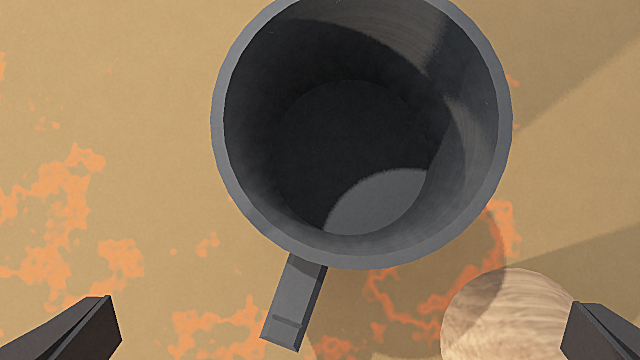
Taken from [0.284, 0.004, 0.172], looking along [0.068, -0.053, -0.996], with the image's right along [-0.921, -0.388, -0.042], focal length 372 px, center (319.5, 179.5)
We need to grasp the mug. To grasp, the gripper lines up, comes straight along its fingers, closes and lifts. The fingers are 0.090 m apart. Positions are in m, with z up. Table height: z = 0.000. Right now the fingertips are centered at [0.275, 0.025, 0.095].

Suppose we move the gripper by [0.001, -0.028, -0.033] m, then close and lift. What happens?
It's held firmly, and lifts cleanly.

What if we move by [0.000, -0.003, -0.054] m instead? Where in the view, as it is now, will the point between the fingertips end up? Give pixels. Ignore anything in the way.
[339, 264]

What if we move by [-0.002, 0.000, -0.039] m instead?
[340, 284]

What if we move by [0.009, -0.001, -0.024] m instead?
[307, 276]

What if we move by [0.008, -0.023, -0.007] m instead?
[341, 201]

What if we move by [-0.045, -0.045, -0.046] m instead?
[519, 202]

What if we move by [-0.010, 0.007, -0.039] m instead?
[357, 319]
